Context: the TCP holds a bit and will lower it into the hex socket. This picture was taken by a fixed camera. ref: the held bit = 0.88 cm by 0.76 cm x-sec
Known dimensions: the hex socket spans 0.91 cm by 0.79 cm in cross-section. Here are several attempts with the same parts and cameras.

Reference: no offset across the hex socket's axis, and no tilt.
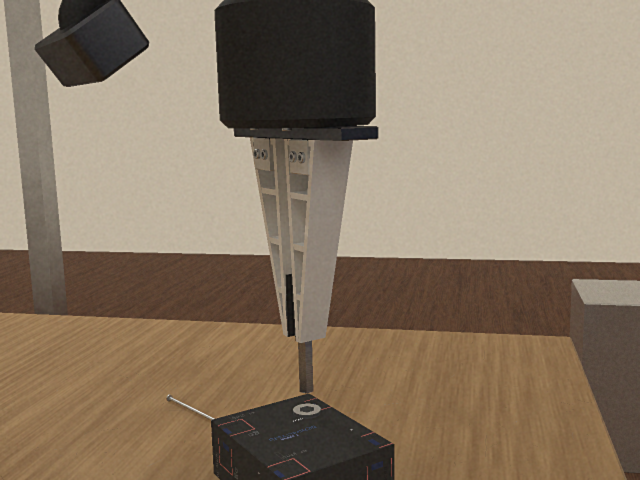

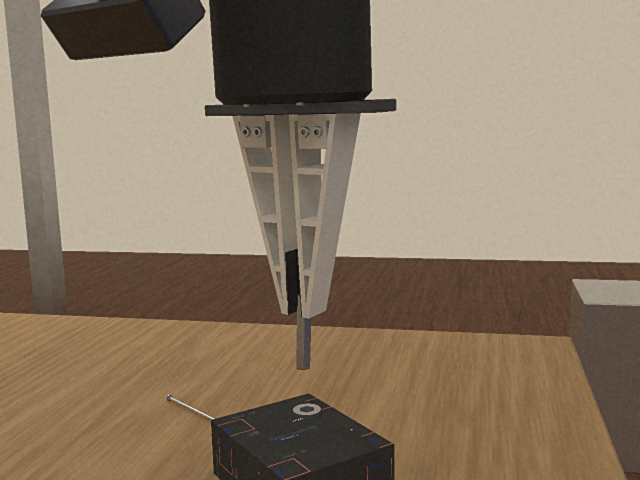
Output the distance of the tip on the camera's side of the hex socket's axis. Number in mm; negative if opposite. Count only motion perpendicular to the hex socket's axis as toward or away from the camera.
-2.1
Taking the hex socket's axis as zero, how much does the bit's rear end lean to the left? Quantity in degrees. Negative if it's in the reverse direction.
-3
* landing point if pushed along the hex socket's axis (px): [304, 407]
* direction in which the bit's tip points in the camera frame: [-0.03, 0.99, 0.11]

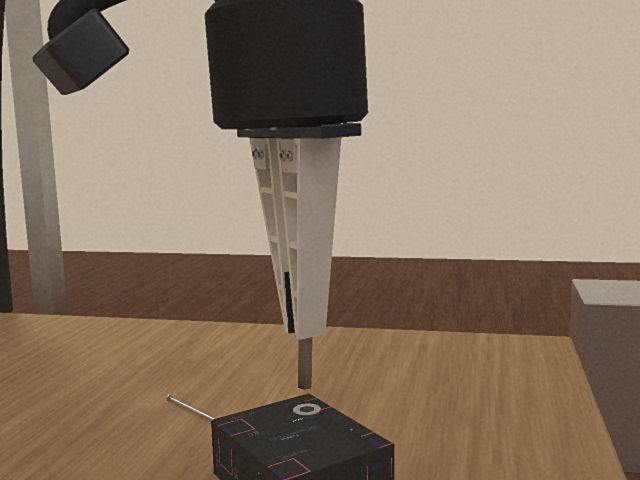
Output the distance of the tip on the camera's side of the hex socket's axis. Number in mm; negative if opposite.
-4.3
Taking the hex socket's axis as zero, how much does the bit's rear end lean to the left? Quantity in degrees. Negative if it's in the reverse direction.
-2
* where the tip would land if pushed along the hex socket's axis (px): [305, 406]
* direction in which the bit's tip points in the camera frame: [-0.02, 0.98, 0.18]

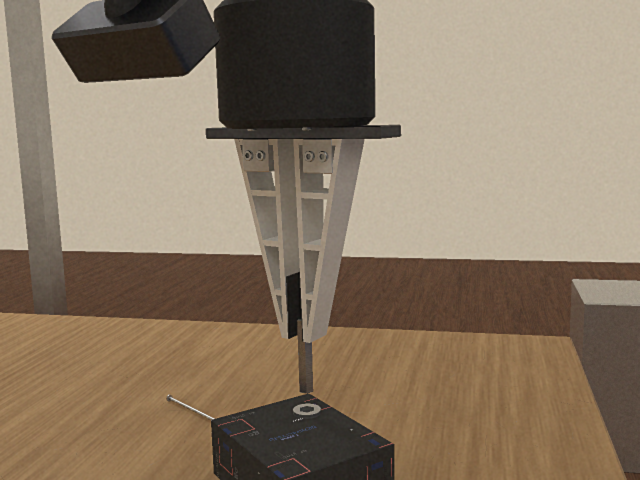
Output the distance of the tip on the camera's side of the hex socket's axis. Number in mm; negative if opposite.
0.0
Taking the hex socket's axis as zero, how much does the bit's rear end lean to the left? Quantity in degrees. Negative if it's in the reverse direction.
0
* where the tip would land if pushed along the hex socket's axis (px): [306, 409]
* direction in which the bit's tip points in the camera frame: [0.03, 0.98, 0.18]

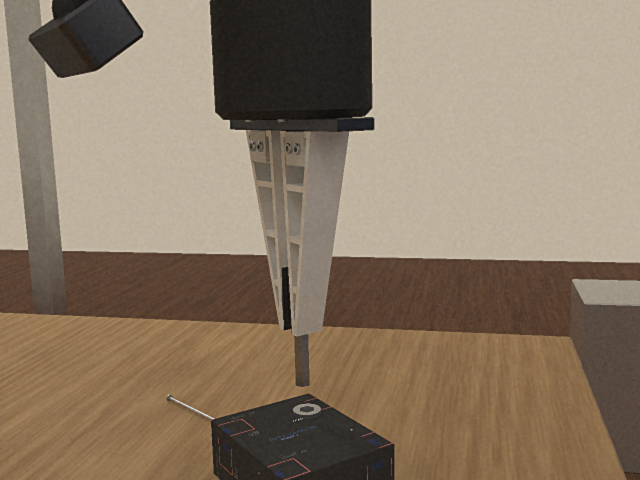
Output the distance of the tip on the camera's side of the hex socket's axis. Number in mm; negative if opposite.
1.0
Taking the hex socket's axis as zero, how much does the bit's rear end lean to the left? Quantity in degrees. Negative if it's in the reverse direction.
0
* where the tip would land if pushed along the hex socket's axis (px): [303, 410]
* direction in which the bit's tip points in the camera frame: [0.02, 0.98, 0.18]

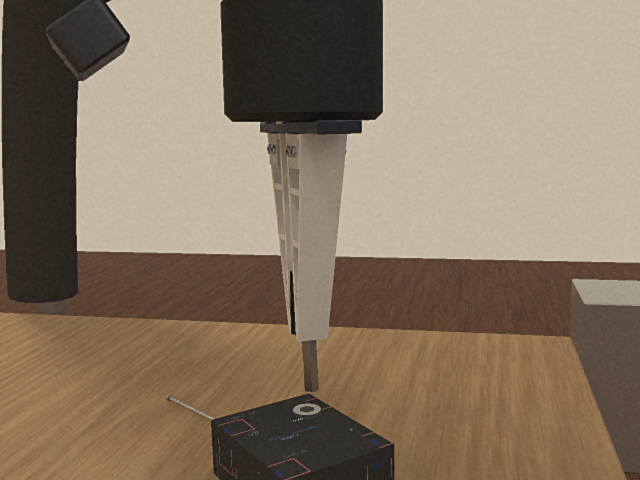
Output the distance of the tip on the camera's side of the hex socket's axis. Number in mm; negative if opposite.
4.8
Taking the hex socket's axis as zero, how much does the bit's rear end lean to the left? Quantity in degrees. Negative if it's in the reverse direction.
2
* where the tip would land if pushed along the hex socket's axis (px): [312, 412]
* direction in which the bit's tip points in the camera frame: [0.05, 0.97, 0.23]
